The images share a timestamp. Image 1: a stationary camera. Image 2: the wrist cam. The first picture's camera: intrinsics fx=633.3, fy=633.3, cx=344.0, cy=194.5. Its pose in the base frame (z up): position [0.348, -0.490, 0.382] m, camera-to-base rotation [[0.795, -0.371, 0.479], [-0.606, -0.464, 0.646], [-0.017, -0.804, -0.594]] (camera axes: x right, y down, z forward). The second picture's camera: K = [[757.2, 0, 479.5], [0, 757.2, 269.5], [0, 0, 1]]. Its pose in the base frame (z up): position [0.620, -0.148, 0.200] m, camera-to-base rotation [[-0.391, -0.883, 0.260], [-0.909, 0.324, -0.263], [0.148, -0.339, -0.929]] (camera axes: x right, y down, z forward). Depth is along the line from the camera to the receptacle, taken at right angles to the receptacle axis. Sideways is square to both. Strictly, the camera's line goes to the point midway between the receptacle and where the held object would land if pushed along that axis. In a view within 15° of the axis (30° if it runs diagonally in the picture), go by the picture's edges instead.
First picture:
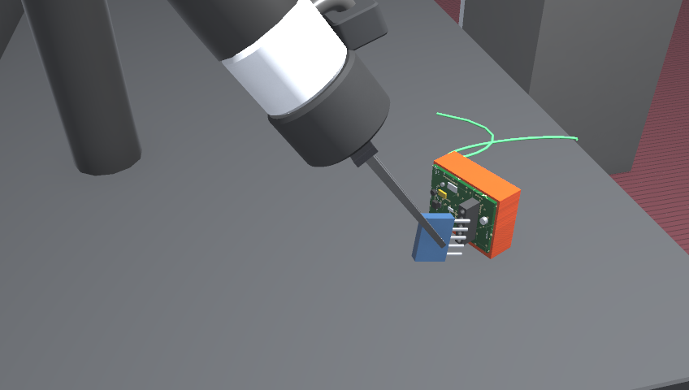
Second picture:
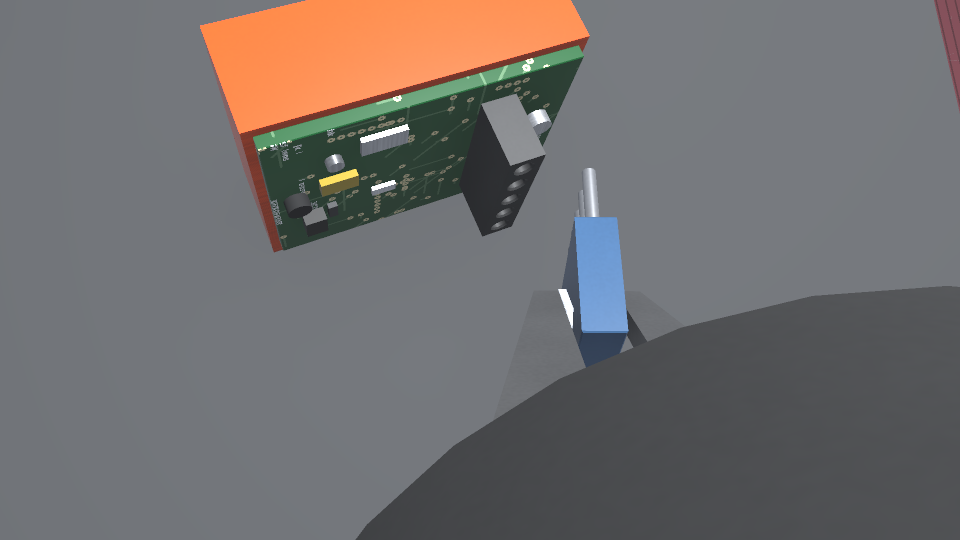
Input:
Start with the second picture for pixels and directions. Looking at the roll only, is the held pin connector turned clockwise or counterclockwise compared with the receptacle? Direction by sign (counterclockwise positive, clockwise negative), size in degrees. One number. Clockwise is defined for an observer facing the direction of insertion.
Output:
7
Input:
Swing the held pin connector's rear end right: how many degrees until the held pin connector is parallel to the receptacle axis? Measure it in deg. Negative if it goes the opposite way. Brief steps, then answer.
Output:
Leading end at (580, 213)
30 mm back along its center line: (588, 322)
If it were straight, that would be at (635, 323)
The difference has a component of 41.9 px left
At about 4.38 px/mm, that's 41.9 / 4.38 = 9.6 mm
Its rear end leans asin(9.6 / 30) = 19° that way, so its leading end points right
Answer: 19
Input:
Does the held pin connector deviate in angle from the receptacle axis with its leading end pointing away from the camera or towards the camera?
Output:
away
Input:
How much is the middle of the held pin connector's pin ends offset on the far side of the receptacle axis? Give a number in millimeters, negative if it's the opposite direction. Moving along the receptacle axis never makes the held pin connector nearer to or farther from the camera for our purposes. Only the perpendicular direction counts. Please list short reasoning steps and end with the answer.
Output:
The second picture: leading end at (580, 213), receptacle at (511, 199)
The first picture: leading end at (465, 237), receptacle at (460, 225)
Let g be the gap along the axis, d the offset away from the second picture's camera, and s the offset to the right in the second picture
s ≈ 13.9 mm
In the second picture it looks 10.3 mm out along the axis: 0.95 g + 0.32 d - 0.01 s = 10.3
In the first picture it looks 10.5 mm across the axis (down is positive): 0.88 d + 0.48 s = 10.5
Solving: g = 9.5 mm, d = 4.4 mm
Answer: 4.4
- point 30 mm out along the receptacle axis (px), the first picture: (435, 239)
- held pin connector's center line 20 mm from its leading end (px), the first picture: (443, 237)
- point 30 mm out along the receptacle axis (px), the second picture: (562, 308)
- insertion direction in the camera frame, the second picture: [-0.39, -0.88, 0.26]
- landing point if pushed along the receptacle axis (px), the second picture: (564, 179)
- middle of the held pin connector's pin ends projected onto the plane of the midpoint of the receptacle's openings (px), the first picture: (473, 233)
